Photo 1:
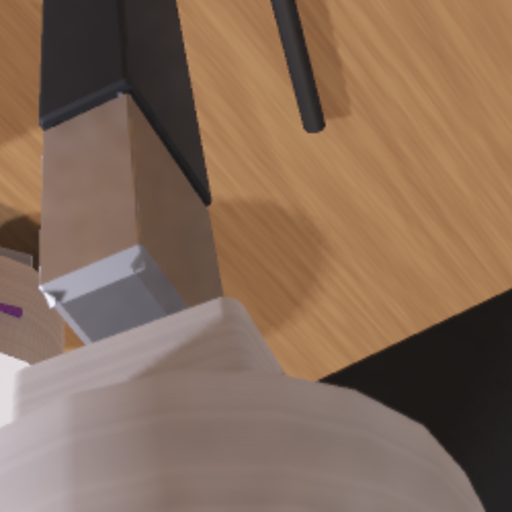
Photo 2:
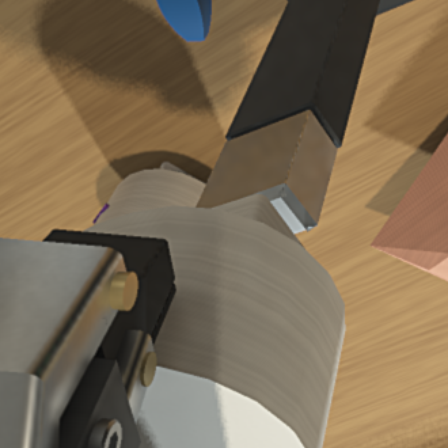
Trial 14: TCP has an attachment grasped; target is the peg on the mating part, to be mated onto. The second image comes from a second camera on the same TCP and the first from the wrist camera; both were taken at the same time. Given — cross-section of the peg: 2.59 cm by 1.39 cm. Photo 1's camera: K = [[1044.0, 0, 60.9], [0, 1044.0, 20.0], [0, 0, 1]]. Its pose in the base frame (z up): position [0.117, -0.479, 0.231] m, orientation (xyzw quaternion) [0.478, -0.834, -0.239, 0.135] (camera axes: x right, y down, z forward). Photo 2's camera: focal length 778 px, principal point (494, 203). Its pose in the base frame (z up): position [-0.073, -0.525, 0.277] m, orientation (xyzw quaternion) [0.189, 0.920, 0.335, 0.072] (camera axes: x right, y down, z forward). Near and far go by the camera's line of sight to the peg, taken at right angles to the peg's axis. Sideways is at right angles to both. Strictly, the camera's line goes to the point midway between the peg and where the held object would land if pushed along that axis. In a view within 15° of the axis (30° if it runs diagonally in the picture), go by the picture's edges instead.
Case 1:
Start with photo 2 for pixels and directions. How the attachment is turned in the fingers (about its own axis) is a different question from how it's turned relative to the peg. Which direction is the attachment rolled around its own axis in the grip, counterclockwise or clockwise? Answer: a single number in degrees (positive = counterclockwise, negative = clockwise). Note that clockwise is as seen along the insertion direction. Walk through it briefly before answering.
Across its leading end, its midline runs from (184, 215) to (251, 295)
Square in the fingers, that would run from (213, 213) to (225, 297)
So it's rolled about 28° counterclockwise
Final answer: 28
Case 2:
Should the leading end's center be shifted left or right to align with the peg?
Right
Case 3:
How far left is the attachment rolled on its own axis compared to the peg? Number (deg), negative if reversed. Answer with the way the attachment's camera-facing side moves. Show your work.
Across its leading end, its midline runs from (184, 215) to (251, 295)
Matched to the peg, that would run from (182, 216) to (253, 295)
So it's rolled about 2° right
Final answer: -2
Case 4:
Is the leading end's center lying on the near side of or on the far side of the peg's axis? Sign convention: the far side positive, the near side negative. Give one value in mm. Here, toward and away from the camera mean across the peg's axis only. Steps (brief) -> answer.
Photo 2: leading end at (219, 257), peg at (252, 227)
Photo 1: leading end at (194, 437), peg at (141, 344)
Let g be the gap along the axis, d the offset away from photo 2's camera, and s the offset to the right in photo 2
s ≈ -4.2 mm
In photo 2 it looks 8.2 mm out along the axis: 0.7 g + 0.71 d + 0.01 s = 8.2
In photo 1 it looks 9.8 mm out along the axis: 0.76 g - 0.27 d + 0.59 s = 9.8
Solving: g = 15.0 mm, d = -3.2 mm
Final answer: -3.2
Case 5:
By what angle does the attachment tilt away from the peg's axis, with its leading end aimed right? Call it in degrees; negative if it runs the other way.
0
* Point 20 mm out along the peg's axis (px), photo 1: (154, 497)
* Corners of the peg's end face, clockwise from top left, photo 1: (44, 301), (140, 261), (233, 386), (143, 419)
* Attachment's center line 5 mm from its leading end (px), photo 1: (199, 480)
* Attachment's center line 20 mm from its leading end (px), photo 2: (190, 330)
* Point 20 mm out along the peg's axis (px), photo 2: (229, 290)
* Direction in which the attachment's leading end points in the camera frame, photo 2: [0.01, -0.64, 0.76]
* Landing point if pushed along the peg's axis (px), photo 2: (237, 211)
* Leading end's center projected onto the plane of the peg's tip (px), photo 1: (180, 328)
